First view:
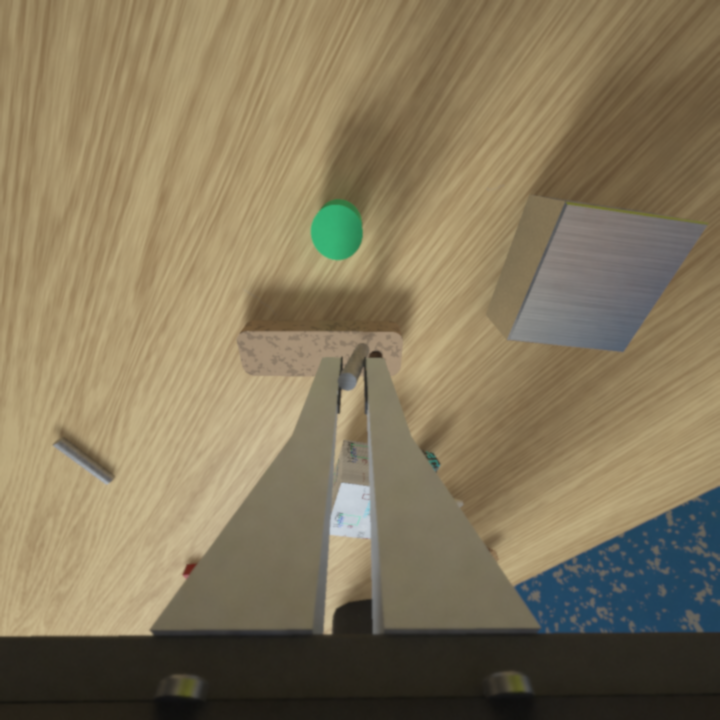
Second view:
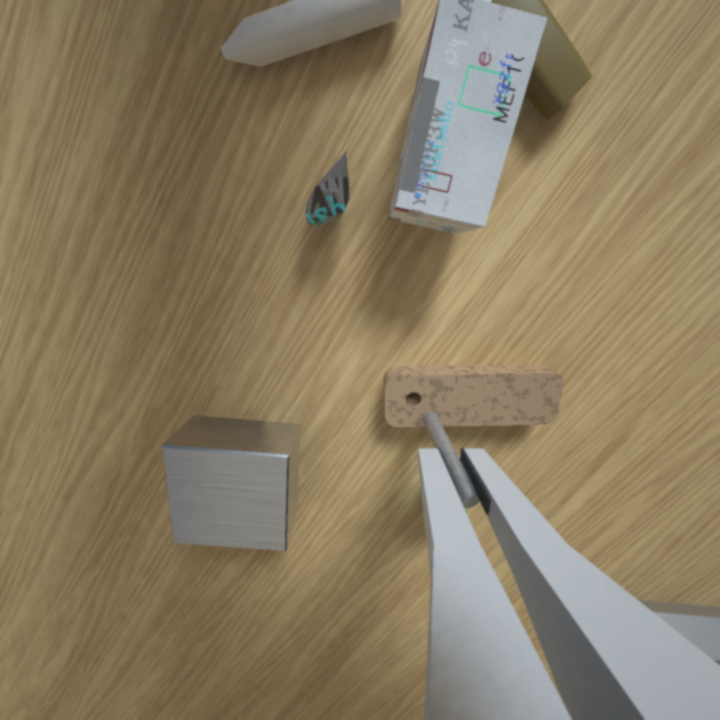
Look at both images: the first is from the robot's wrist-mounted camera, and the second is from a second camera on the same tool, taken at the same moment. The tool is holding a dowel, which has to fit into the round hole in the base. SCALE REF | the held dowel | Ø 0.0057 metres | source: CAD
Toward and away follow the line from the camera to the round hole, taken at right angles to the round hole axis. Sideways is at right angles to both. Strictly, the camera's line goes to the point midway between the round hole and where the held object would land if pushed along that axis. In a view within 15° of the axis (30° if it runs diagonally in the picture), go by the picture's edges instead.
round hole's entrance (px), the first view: [375, 356]
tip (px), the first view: [362, 349]
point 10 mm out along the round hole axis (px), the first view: [377, 370]
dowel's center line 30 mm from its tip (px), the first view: [350, 375]
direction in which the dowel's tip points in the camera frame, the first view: [0.13, -0.30, 0.94]
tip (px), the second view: [429, 417]
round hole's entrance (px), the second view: [413, 399]
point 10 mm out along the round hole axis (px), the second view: [417, 411]
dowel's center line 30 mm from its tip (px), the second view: [462, 486]
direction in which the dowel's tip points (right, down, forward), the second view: [-0.15, -0.53, 0.83]
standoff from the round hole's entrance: 4 mm
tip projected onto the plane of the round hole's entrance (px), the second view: [427, 412]
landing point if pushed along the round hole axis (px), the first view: [362, 344]
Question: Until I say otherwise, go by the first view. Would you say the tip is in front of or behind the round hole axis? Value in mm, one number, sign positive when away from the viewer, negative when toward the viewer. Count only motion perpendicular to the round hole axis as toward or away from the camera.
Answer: -6
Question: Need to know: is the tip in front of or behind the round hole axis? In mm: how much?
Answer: in front, 6 mm
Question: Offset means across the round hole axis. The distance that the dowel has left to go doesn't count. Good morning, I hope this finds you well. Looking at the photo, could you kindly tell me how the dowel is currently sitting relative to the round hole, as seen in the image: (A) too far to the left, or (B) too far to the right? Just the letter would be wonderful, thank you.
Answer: A
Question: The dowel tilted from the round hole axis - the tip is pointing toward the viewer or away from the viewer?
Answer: away
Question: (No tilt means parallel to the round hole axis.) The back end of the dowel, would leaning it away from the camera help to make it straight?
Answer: Yes
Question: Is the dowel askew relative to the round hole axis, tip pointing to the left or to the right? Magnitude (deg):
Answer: right, 7°
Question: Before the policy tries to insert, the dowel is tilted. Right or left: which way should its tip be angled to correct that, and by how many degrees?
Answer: Left, 7 degrees
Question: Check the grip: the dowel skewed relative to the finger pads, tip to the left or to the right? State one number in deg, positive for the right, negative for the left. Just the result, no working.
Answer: +9
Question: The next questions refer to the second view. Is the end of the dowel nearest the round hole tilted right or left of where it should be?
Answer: left
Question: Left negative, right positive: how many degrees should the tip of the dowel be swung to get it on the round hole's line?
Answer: 3°
